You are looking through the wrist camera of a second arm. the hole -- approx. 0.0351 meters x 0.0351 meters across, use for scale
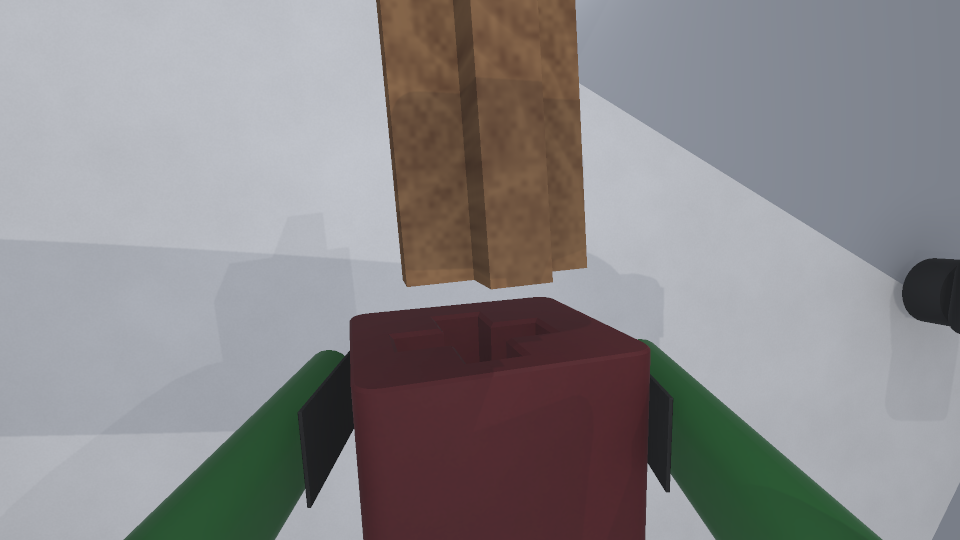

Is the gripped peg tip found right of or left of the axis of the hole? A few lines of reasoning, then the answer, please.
Leading end at (494, 273), hole at (473, 333)
Gap along the axis ≈ 16.2 mm
Pushed straight in, it lands at (496, 355)
Its miss has a component of 21.9 px right
Scale that way ≈ 4.72 px/mm
Offset = 21.9 / 4.72 = 4.6 mm
=> Right

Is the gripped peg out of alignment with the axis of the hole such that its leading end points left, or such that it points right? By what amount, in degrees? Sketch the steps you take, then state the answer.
Leading end at (494, 273)
30 mm back along its center line: (482, 110)
If it were straight, that would be at (489, 109)
The difference has a component of 6.8 px left
At about 5.54 px/mm, that's 6.8 / 5.54 = 1.2 mm
Its tail end leans asin(1.2 / 30) = 2° that way, so its leading end points right
=> Right, 2°

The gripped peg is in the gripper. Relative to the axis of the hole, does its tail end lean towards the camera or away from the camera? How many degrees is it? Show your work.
Leading end at (494, 273)
30 mm back along its center line: (482, 110)
If it were straight, that would be at (489, 109)
The difference has a component of 1.1 px away from the camera
At about 1.01 px/mm, that's 1.1 / 1.01 = 1.1 mm
Its tail end leans asin(1.1 / 30) = 2° that way, so its leading end points towards the camera
=> Away, 2°

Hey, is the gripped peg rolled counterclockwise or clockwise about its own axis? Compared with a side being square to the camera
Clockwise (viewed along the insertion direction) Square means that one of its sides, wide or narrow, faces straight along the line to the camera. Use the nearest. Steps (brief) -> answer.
Across its leading end, its midline runs from (404, 283) to (575, 265)
Square to the camera, that would run from (405, 280) to (582, 267)
So it's rolled about 15° counterclockwise
=> Counterclockwise

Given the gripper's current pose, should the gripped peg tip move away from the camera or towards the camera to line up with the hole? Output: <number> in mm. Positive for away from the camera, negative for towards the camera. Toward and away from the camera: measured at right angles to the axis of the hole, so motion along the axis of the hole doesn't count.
15.5

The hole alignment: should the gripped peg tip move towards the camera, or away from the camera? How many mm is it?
Away, 15.5 mm

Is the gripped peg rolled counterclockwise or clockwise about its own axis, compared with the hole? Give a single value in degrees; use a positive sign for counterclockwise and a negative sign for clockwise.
-2

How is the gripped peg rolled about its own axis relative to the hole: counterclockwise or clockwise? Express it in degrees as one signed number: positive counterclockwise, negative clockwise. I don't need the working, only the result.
-2

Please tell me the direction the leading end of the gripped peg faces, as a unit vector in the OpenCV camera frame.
[0.07, 0.99, 0.13]

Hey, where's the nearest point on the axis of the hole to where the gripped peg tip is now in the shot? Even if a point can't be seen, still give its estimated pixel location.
(471, 262)

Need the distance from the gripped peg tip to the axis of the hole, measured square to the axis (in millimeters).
16.2 mm
